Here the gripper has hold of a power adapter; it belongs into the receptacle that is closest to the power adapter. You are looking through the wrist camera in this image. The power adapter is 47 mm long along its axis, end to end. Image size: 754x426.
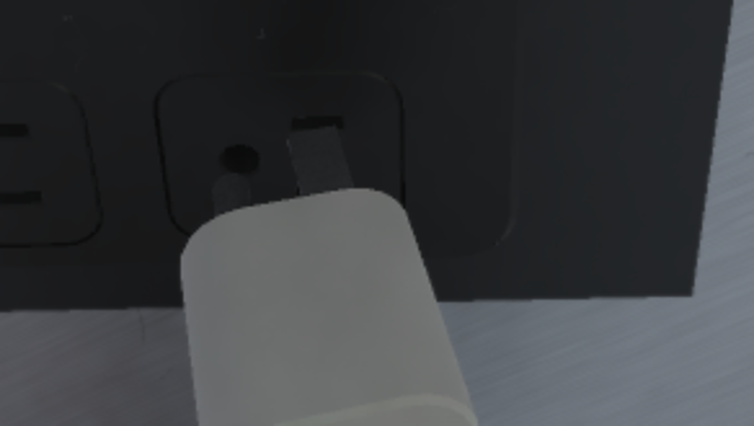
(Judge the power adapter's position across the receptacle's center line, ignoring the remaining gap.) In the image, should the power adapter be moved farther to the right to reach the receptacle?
Yes

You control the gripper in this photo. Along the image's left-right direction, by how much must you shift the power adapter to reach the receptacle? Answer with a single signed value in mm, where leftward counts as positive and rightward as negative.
-1 mm

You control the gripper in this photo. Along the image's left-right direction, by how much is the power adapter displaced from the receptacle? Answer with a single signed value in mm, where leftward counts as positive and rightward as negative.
+1 mm

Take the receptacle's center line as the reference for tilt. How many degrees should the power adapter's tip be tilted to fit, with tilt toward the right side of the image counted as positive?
12°

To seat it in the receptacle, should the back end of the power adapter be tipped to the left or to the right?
left

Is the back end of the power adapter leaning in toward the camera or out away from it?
toward

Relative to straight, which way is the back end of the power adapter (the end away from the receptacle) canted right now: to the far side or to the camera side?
Camera side

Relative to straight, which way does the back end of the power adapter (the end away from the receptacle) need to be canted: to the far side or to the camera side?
Far side

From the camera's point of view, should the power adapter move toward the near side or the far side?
Toward the far side.

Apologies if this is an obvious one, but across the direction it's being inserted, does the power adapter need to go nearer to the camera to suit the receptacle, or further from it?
further
